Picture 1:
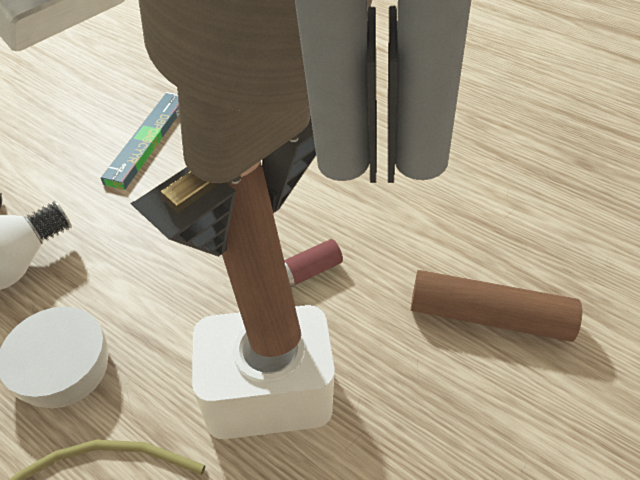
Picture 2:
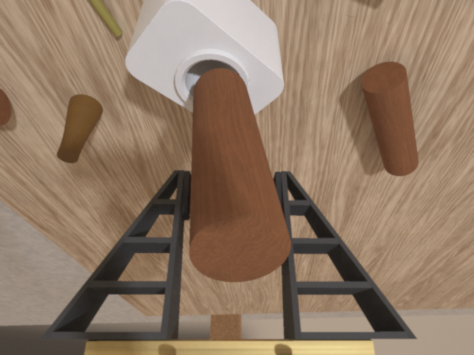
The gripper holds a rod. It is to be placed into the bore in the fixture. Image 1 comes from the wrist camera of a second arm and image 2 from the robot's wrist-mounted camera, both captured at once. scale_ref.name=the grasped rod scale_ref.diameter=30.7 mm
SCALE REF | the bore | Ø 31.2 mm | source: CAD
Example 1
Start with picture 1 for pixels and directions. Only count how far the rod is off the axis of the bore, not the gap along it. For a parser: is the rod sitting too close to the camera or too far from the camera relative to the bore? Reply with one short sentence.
It is too far from the camera.
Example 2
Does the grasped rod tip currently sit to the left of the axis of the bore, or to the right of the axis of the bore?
Right
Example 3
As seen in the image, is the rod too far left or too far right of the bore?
Too far right
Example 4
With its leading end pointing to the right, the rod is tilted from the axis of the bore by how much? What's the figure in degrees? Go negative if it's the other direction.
7
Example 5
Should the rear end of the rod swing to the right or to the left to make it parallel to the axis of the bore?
Right
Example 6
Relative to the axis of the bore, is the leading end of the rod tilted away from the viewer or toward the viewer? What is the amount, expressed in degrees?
16 degrees toward
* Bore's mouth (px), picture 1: (268, 347)
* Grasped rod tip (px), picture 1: (275, 337)
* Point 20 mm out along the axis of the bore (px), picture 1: (266, 329)
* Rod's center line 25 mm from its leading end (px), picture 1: (266, 305)
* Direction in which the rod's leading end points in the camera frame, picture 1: [0.15, 0.81, 0.57]
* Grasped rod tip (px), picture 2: (220, 95)
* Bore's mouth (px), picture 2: (212, 85)
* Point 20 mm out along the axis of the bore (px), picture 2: (210, 109)
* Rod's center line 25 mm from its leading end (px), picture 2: (223, 115)
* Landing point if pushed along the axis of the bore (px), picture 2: (220, 87)
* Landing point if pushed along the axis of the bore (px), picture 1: (276, 342)
